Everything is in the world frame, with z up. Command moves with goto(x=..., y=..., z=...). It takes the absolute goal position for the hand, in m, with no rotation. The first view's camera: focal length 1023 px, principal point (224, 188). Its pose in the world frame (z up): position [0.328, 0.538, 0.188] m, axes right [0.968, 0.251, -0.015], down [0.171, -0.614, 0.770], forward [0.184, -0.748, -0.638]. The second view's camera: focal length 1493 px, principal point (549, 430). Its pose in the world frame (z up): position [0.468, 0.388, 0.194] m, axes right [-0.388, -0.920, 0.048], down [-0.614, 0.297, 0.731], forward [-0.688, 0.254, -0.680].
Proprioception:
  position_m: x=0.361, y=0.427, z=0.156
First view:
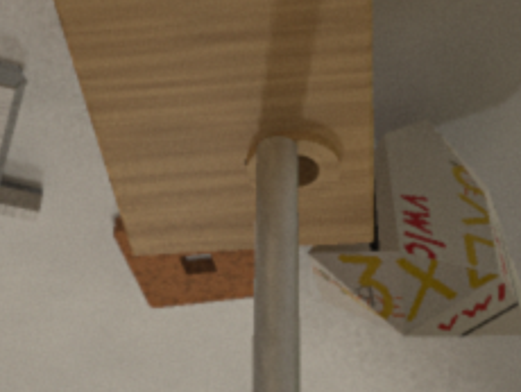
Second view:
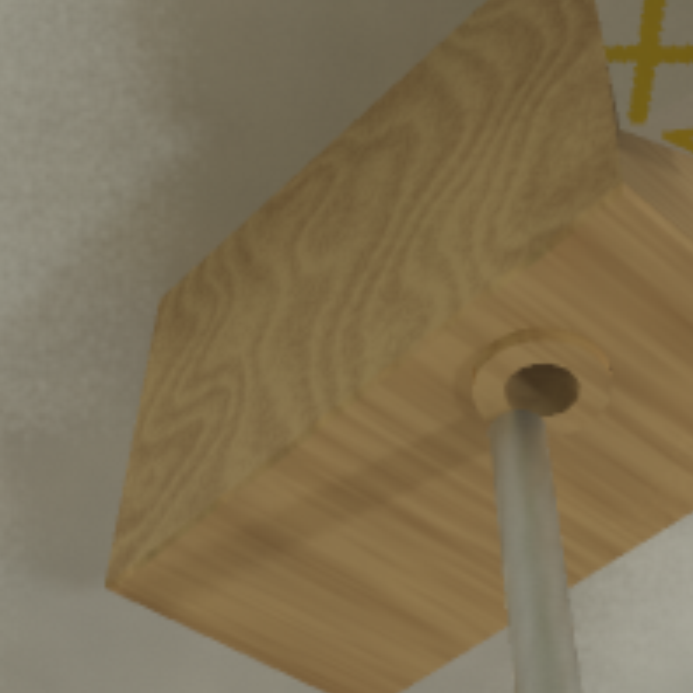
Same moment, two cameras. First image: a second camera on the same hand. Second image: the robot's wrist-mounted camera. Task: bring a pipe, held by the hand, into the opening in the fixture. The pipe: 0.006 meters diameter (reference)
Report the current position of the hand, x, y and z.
x=0.361, y=0.427, z=0.156
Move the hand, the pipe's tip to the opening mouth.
goto(x=0.365, y=0.422, z=0.156)
